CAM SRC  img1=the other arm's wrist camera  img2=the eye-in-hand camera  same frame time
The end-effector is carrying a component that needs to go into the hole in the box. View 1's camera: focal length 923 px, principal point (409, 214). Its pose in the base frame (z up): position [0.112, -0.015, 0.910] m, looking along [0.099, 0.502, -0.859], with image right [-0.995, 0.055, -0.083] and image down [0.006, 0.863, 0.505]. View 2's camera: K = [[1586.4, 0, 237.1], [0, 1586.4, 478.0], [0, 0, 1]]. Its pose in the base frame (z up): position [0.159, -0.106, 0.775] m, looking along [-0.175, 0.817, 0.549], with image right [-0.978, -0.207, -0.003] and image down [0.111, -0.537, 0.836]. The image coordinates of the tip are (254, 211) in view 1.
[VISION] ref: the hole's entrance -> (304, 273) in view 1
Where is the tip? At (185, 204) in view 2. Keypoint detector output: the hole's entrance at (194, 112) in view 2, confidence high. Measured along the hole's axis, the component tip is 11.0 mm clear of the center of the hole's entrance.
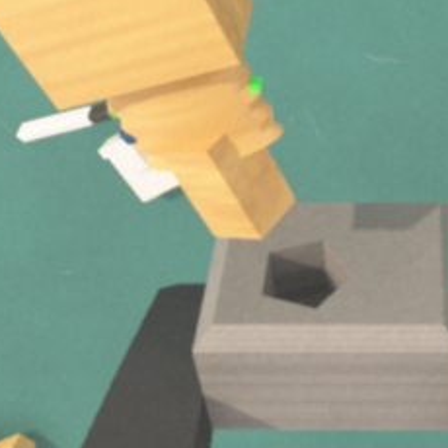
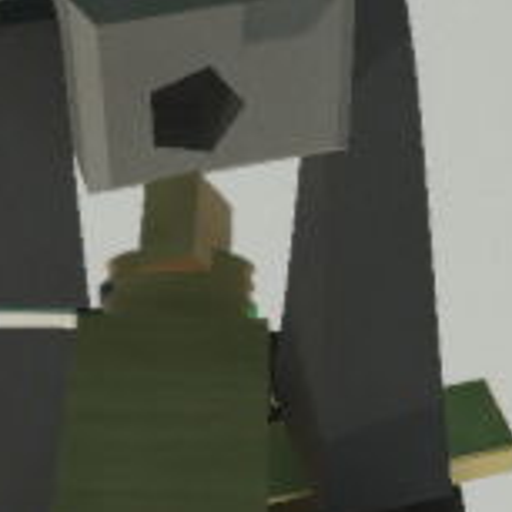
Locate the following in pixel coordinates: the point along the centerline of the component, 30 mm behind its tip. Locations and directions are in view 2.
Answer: (168, 447)

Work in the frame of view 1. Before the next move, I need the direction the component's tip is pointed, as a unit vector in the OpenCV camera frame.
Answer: [0.30, 0.66, 0.69]

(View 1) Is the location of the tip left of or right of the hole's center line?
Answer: Left

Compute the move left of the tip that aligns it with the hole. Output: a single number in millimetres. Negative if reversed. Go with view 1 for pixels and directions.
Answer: -4.2

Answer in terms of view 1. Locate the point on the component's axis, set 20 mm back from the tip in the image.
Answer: (153, 48)

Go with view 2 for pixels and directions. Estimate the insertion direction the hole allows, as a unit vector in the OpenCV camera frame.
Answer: [-0.27, -0.71, 0.65]

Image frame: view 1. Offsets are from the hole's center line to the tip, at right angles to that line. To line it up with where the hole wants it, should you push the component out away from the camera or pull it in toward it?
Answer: Push out

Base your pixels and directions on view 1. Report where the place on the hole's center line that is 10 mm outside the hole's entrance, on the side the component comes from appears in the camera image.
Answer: (296, 205)

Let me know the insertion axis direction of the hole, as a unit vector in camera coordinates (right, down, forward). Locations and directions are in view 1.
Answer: [0.00, 0.72, 0.70]

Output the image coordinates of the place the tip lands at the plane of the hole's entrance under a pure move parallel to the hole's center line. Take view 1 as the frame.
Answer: (266, 286)

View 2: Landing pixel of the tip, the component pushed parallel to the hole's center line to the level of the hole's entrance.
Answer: (156, 136)

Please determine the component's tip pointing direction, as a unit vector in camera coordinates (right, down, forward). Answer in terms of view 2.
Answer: [0.02, -0.76, 0.65]

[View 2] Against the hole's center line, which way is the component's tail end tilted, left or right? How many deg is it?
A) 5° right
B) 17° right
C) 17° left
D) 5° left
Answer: C

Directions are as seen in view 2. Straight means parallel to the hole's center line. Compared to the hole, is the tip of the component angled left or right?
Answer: Right.
